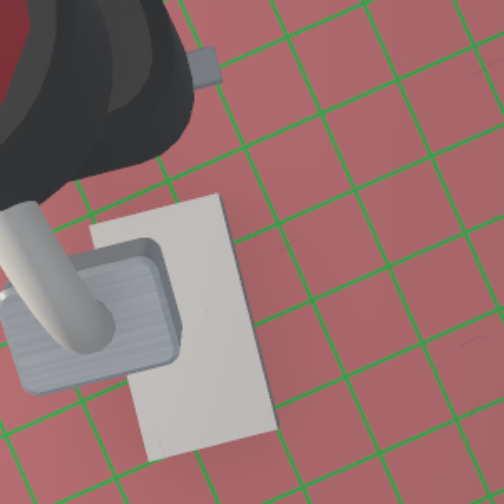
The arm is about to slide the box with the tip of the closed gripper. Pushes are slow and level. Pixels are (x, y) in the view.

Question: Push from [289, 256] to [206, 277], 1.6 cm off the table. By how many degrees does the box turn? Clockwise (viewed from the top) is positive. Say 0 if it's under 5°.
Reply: -16
